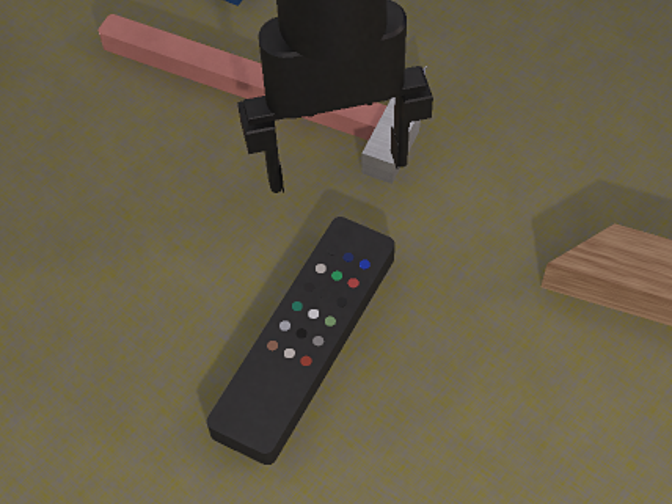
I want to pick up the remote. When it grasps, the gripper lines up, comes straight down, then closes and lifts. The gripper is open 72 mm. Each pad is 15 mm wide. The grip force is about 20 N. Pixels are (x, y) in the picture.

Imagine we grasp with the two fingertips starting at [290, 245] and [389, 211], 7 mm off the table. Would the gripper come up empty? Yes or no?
Yes
